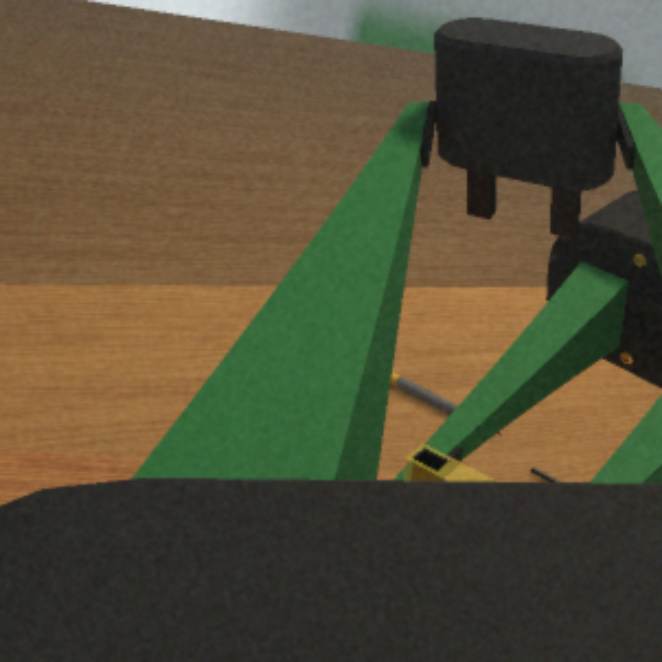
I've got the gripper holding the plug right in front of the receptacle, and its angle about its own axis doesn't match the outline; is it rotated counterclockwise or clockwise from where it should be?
It's rotated 8° counterclockwise from where it should be.

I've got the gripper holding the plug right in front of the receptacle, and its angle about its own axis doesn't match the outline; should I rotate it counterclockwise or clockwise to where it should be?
Rotate it 8° clockwise.

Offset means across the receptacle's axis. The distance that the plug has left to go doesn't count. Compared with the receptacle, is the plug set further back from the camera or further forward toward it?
Further back

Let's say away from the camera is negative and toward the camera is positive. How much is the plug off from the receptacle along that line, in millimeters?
-7.7 mm

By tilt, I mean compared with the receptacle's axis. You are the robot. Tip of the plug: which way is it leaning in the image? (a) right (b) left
a

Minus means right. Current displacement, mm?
-3.8 mm

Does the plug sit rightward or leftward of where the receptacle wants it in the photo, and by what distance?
Rightward, 3.8 mm

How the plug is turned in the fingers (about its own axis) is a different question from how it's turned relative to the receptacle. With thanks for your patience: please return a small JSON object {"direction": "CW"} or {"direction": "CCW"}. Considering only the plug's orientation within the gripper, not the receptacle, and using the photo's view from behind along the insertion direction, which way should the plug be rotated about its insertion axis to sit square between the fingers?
{"direction": "CCW"}

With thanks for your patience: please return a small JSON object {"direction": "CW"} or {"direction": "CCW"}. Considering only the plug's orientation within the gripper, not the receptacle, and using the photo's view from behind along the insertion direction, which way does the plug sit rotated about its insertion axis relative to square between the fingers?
{"direction": "CW"}

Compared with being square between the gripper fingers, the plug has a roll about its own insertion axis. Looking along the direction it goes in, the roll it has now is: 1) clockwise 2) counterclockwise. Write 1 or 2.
1

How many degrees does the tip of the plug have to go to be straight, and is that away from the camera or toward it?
14°, toward the camera

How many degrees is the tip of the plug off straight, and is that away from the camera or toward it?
14°, away from the camera
